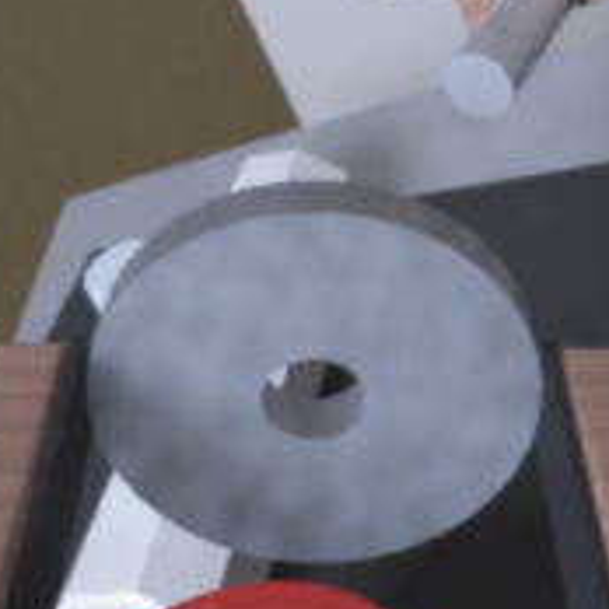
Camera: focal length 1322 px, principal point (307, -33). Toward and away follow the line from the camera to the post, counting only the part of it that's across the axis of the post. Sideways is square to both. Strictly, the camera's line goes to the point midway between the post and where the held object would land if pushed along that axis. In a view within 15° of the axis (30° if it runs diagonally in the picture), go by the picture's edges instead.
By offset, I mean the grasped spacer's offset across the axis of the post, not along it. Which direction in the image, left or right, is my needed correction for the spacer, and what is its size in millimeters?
Left, 2.1 mm
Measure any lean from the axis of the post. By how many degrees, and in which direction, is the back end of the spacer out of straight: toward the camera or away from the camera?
14°, toward the camera
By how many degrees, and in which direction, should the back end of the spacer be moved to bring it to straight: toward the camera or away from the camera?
14°, away from the camera
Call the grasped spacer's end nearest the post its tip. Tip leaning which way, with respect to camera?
Away from the camera.
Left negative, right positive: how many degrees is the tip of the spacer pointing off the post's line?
-22°
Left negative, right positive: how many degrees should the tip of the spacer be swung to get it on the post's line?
22°
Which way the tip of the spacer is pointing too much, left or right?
It points too much to the left.
